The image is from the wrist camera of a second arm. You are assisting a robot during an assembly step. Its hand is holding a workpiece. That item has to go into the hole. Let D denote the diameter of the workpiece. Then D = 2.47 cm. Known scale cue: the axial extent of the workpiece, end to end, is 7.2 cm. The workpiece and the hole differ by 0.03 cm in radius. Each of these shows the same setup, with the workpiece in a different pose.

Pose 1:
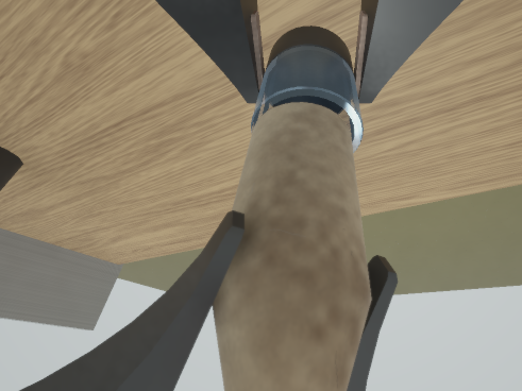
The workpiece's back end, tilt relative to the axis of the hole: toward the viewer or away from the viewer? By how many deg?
0 deg
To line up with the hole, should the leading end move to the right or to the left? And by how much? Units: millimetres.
right, 1.2 mm
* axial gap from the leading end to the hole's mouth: 4.1 mm

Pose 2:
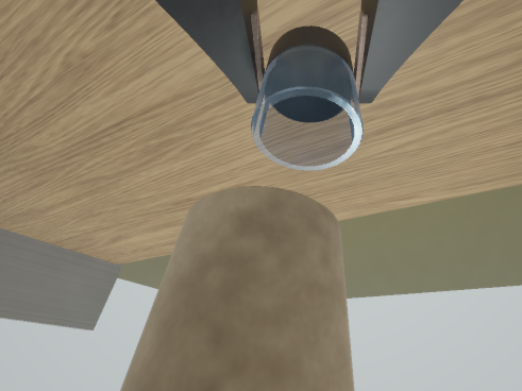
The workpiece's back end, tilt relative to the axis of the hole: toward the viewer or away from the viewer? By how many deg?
toward, 1 deg
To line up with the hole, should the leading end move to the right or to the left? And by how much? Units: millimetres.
right, 6.6 mm
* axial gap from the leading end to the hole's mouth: 31.7 mm

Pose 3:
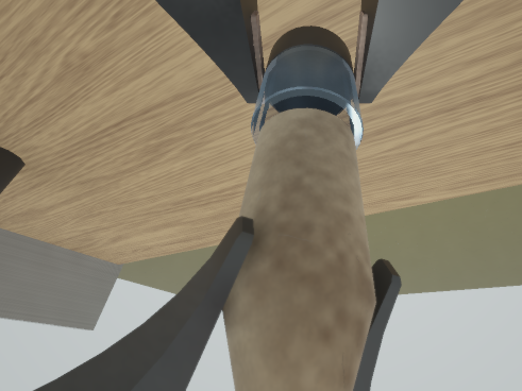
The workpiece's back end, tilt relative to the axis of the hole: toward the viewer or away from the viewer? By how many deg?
0 deg
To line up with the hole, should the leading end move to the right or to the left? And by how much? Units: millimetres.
0.0 mm
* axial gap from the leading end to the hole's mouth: 3.9 mm

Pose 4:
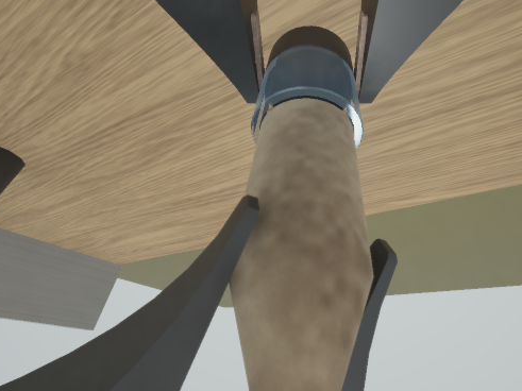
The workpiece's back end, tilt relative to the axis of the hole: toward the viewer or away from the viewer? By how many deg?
0 deg
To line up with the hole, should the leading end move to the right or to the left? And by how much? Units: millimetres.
0.0 mm
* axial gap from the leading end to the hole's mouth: 0.2 mm

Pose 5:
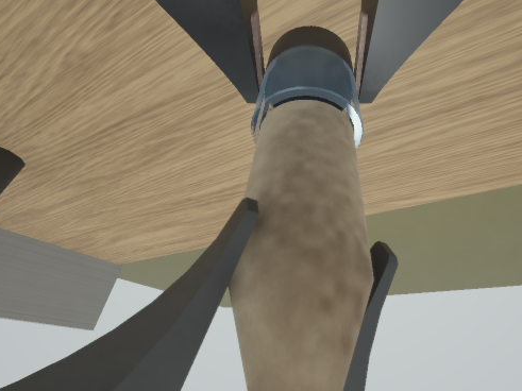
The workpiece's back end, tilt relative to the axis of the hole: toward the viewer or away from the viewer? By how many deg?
0 deg
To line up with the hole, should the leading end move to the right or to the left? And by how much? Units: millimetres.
0.0 mm
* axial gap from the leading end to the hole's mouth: 0.6 mm
